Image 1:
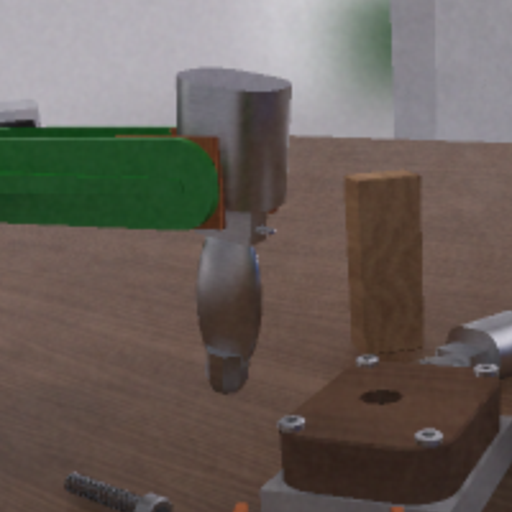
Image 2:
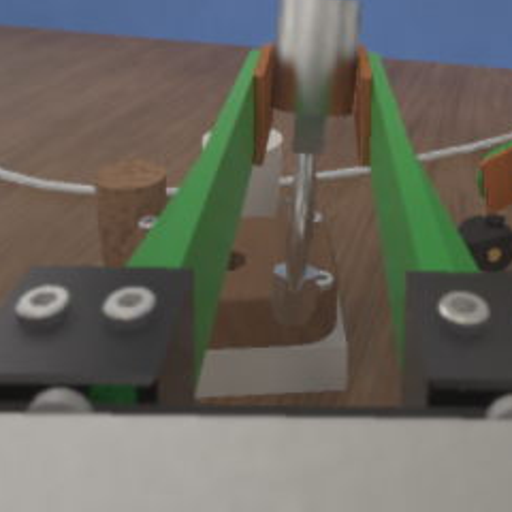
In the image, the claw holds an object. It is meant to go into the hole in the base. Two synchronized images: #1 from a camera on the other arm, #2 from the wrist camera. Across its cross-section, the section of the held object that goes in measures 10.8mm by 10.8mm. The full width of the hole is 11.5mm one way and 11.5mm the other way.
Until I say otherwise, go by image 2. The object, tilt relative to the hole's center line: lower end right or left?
left
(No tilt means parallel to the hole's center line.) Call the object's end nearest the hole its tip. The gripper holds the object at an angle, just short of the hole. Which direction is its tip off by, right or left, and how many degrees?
Left, 5 degrees
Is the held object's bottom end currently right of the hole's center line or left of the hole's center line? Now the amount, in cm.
1.79 cm right
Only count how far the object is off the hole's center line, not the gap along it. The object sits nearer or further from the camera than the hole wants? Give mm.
Nearer, 37.8 mm.
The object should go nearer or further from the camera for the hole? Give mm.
Further, 37.8 mm.
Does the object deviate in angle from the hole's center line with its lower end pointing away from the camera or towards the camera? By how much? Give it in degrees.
10° towards
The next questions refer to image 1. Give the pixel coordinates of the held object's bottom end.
(226, 387)
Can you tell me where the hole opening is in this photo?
(381, 396)
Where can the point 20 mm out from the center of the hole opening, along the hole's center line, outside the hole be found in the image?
(378, 326)
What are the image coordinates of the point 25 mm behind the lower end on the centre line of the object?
(228, 302)
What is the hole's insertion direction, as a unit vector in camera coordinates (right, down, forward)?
[0.05, 0.93, 0.36]
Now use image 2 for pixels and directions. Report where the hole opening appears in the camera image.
(226, 260)
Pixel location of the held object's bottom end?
(291, 318)
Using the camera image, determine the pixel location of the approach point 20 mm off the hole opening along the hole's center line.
(226, 198)
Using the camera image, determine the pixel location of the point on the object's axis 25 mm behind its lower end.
(301, 218)
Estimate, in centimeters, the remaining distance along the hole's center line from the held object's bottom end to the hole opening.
0.56 cm
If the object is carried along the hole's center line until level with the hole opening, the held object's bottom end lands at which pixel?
(291, 339)
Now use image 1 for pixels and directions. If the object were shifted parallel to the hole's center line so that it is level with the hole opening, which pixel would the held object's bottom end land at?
(228, 407)
